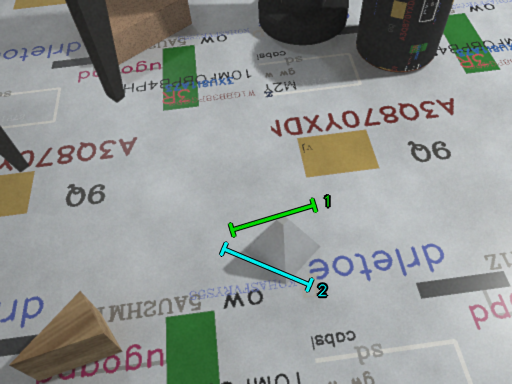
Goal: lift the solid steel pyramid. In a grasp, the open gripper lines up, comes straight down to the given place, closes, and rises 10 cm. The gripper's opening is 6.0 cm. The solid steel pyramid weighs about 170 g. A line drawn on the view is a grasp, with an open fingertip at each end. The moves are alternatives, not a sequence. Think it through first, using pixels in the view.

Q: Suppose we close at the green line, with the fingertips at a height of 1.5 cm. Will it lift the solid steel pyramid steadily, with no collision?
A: Open fingertips: (232, 229) and (313, 205)
Way in: clear.
The fingers overlap it by 0.9 cm from their tips.
They meet a corner or a slope.
That's too steep for friction to hold.
Answer: No.

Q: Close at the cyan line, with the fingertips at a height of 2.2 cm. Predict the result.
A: Open fingertips: (223, 248) and (309, 284)
Way in: clear.
Between the pads: nothing. They close 0.8 cm to the side of it.
Answer: The fingers miss it, and close on air.
